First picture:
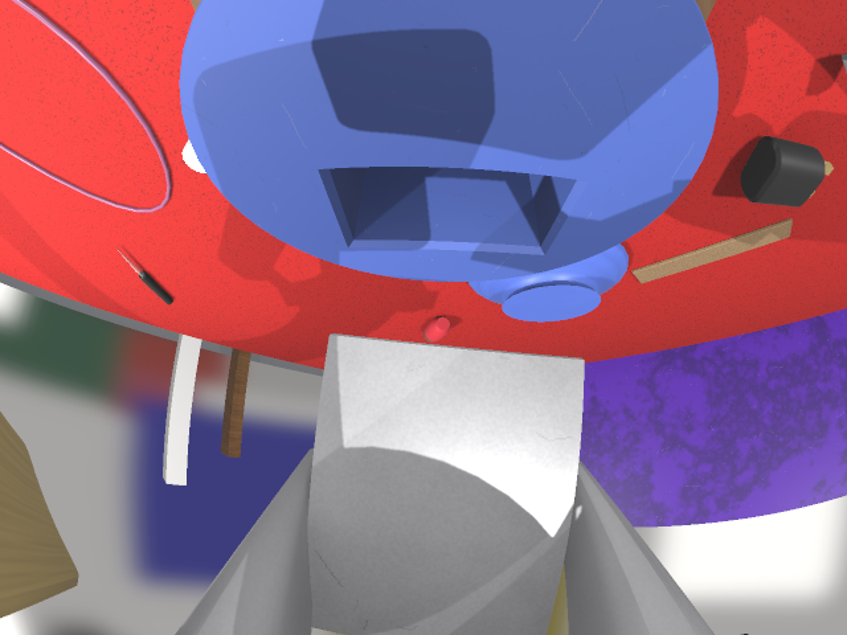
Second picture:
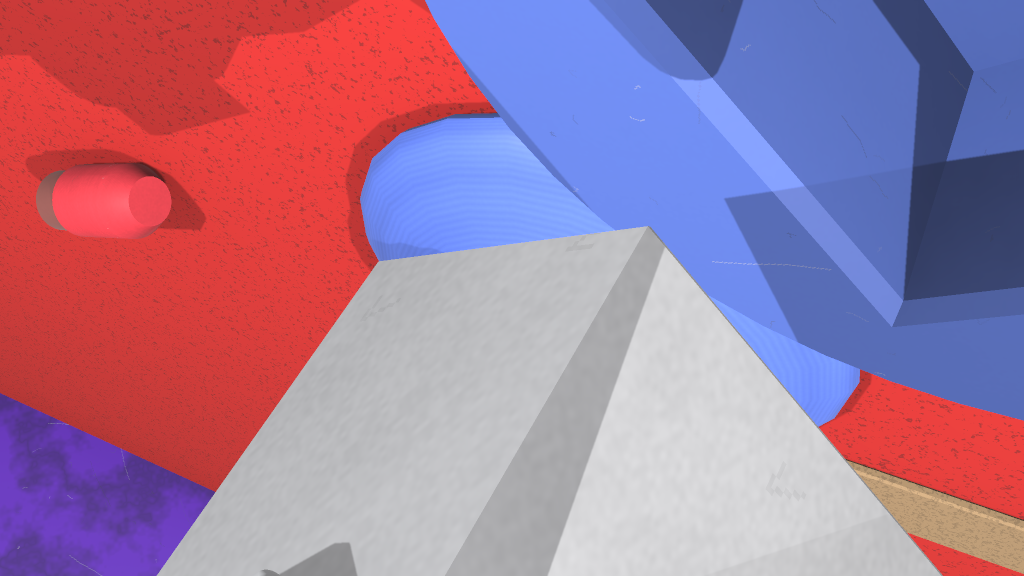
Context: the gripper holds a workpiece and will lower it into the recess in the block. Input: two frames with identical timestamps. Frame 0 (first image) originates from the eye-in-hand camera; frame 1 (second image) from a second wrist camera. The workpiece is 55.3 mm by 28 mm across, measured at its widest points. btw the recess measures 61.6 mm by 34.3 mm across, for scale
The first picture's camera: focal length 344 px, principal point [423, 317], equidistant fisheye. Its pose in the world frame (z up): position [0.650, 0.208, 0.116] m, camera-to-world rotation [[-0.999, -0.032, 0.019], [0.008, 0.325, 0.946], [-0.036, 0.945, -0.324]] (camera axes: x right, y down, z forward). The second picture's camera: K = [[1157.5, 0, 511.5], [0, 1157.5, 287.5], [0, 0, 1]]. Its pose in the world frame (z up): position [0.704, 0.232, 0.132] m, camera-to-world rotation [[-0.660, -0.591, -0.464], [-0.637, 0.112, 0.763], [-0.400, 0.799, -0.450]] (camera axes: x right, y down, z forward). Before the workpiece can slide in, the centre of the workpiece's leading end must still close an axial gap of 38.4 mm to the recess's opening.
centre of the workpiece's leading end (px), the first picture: [454, 357]
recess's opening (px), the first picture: [451, 215]
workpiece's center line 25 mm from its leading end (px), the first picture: [444, 459]
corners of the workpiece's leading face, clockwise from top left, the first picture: [332, 333], [581, 357], [541, 372], [355, 354]
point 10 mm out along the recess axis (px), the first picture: [451, 246]
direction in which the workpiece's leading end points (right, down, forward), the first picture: [0.10, -0.96, 0.27]
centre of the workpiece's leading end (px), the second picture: [723, 482]
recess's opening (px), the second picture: [895, 92]
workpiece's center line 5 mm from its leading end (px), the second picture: [696, 539]
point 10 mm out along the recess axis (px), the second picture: [865, 178]
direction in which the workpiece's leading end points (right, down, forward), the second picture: [0.48, -0.76, 0.44]
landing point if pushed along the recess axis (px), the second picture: [857, 114]
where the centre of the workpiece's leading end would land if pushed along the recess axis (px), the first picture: [455, 225]
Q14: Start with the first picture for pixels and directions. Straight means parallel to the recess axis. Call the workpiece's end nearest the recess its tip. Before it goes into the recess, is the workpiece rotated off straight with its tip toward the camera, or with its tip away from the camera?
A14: It's rotated with its tip toward the camera.
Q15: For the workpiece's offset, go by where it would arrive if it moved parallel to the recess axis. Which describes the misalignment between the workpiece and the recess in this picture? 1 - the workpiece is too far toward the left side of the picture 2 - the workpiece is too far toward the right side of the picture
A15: 2
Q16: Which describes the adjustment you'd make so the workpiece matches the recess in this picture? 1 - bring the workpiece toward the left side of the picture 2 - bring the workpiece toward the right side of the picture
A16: 1
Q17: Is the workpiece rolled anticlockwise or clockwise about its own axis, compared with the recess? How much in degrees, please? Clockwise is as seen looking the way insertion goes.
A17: 1 degree clockwise
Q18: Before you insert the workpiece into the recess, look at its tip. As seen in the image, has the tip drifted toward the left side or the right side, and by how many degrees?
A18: The right side, 4 degrees
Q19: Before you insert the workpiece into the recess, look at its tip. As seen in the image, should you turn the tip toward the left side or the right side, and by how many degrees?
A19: The left side, 4 degrees
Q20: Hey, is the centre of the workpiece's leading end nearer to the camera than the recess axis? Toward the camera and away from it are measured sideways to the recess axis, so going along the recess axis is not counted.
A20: no
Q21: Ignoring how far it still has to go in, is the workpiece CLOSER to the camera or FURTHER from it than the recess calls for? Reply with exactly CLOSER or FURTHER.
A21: FURTHER
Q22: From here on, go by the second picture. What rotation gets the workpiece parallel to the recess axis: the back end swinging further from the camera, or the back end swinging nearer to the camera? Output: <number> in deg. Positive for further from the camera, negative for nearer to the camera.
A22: 1
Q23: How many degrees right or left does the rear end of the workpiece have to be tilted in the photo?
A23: 5° right.
